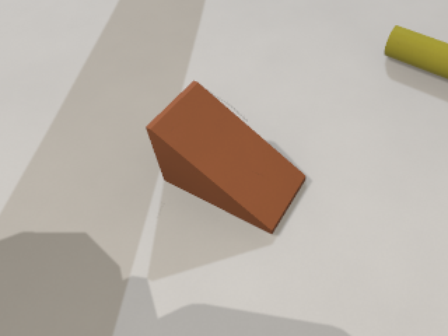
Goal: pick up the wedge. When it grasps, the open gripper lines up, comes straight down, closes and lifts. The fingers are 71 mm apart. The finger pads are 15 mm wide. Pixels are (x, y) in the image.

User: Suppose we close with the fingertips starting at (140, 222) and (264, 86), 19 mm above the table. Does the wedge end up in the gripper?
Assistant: Yes.
